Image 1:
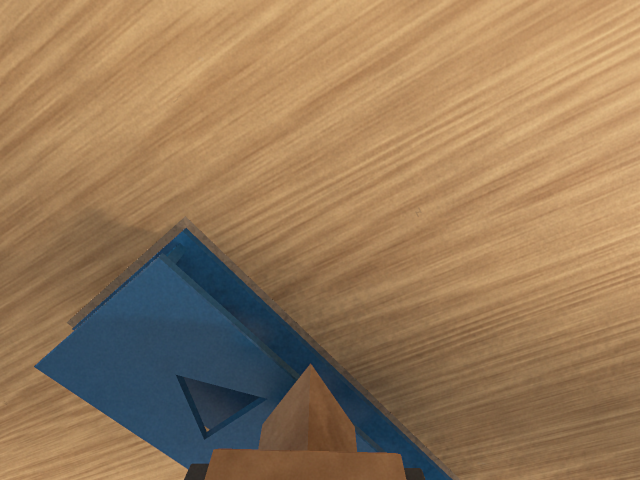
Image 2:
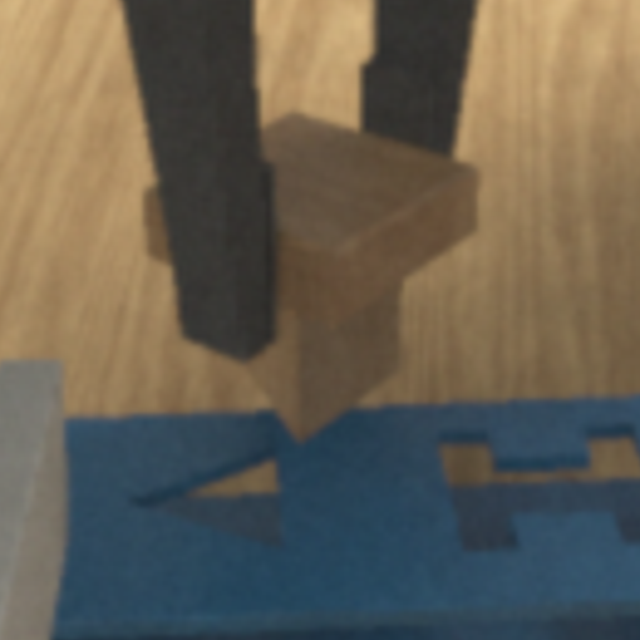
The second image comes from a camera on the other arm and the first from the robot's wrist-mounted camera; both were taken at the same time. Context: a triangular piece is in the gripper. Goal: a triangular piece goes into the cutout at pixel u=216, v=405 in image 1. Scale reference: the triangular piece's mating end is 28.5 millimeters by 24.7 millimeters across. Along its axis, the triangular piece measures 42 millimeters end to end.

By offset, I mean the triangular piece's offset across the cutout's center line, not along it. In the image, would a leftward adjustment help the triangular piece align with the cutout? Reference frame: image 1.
Yes
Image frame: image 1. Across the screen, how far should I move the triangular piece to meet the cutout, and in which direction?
28.1 mm to the left
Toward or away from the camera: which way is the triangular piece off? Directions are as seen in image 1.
Toward the camera
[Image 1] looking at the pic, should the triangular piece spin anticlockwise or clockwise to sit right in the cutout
anticlockwise
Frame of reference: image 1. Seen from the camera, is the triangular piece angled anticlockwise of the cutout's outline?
No
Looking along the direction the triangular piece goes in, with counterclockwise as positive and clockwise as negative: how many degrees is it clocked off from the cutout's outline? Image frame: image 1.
-42°
